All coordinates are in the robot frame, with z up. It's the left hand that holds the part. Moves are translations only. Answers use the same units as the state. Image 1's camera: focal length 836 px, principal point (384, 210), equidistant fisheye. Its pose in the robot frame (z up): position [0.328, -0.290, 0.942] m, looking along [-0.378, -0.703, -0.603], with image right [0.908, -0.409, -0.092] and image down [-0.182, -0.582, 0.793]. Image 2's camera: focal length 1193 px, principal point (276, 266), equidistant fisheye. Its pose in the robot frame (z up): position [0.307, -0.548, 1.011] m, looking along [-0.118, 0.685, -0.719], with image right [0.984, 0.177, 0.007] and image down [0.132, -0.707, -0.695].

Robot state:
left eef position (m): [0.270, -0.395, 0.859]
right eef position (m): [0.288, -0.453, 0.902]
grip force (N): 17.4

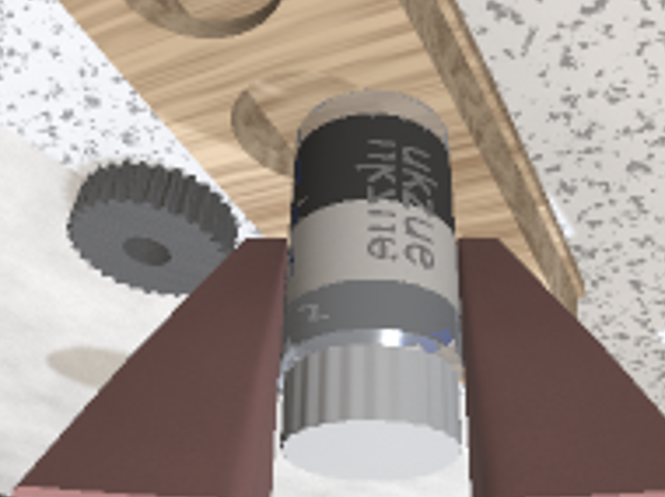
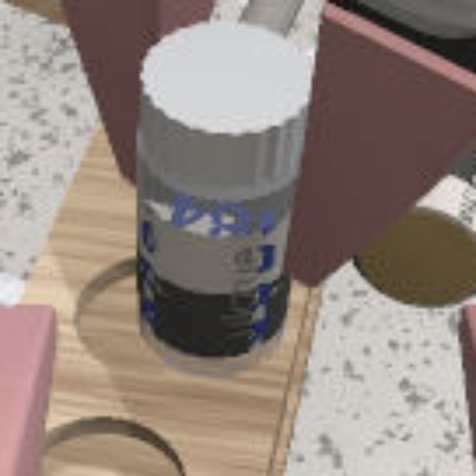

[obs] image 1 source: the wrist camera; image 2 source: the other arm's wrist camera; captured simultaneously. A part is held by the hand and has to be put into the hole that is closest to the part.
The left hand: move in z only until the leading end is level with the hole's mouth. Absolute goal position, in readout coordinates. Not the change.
[0.270, -0.395, 0.856]
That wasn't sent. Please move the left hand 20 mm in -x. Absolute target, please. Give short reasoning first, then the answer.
Now at [0.270, -0.395, 0.859]
Move by [-0.020, 0.000, 0.000]
x: 0.270 - 0.020 = 0.250
y: -0.395 + 0.000 = -0.395
z: 0.859 + 0.000 = 0.859
So: [0.250, -0.395, 0.859]
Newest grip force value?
17.4 N
